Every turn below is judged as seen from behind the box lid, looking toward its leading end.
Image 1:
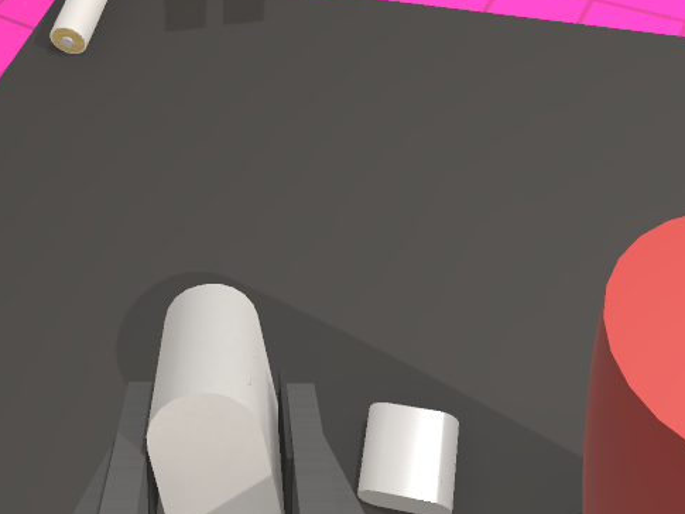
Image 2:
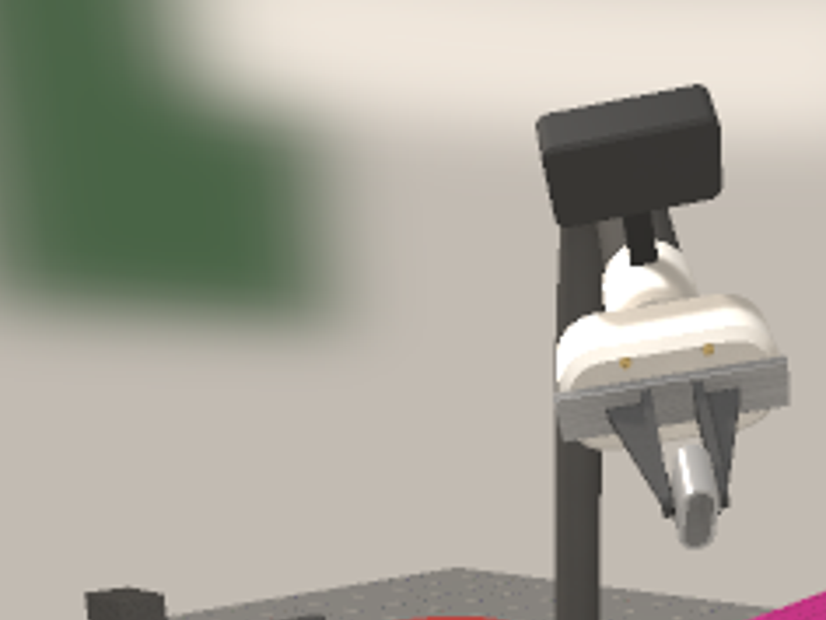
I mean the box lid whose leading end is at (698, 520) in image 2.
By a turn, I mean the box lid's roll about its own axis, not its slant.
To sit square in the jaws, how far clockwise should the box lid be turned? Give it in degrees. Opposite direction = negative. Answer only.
11.7

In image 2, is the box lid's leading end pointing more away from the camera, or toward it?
Toward
